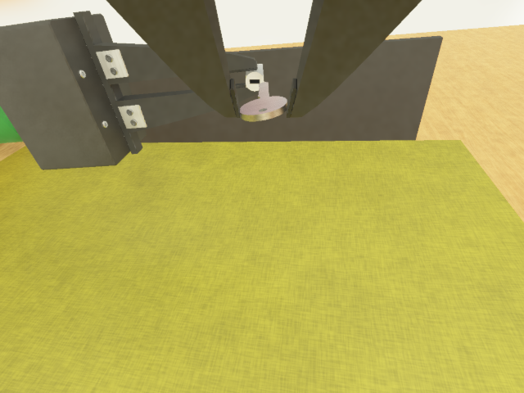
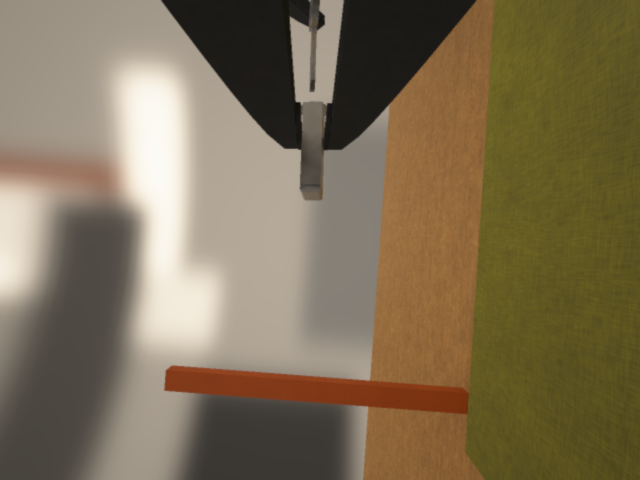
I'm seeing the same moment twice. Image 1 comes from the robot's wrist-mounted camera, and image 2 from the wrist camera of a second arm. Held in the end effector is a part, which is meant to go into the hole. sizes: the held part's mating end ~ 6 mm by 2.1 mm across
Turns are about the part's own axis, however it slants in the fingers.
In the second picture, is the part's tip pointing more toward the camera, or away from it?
Toward
